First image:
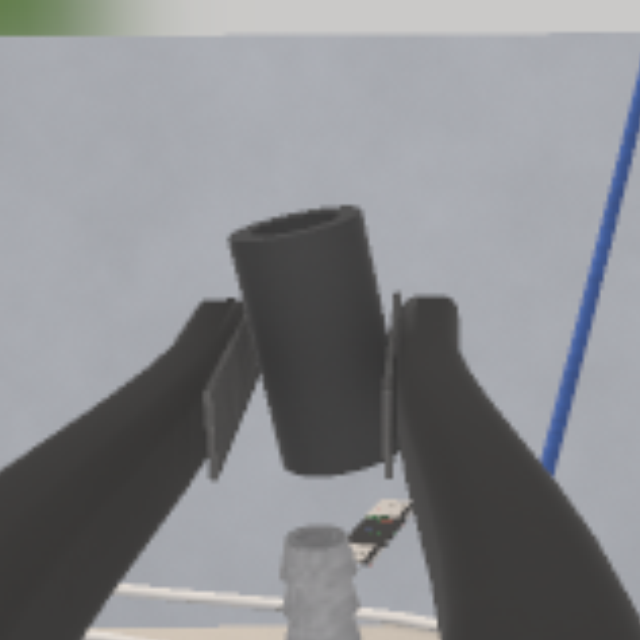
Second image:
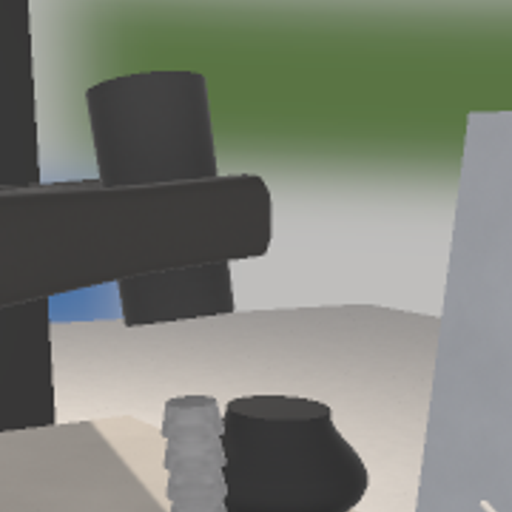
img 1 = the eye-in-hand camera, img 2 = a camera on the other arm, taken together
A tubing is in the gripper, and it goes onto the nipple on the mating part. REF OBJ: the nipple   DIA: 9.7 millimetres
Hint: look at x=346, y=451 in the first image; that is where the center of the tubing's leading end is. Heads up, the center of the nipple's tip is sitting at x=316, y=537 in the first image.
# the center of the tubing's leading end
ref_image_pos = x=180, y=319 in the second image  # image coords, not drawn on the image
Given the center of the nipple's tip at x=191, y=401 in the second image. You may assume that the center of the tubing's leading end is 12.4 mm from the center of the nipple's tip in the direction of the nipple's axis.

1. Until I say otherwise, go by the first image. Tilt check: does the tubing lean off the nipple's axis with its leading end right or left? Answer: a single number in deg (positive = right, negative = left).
9
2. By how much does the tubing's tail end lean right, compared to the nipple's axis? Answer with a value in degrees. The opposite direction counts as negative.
-9
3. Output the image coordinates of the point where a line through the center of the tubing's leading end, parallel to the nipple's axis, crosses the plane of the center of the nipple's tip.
x=351, y=548
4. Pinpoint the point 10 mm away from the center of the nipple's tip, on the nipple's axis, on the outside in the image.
x=311, y=460
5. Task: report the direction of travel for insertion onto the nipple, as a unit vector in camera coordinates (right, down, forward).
[0.04, 0.95, 0.30]
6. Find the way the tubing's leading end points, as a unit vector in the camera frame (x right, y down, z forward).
[0.20, 0.93, 0.30]
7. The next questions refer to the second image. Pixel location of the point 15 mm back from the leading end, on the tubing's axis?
x=162, y=197
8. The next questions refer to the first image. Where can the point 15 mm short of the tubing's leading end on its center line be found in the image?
x=318, y=329
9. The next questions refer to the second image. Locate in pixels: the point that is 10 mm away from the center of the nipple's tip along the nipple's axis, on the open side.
x=186, y=330
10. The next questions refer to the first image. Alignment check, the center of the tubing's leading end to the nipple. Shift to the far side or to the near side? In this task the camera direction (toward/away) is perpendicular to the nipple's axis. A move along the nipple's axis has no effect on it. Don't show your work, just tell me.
far side
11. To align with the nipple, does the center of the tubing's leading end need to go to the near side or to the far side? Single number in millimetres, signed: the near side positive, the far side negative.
-4.0
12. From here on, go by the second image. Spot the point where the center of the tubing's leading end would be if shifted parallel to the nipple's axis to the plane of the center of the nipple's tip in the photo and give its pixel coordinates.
x=186, y=411
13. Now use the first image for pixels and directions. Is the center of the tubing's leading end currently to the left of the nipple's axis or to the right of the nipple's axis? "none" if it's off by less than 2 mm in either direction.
right
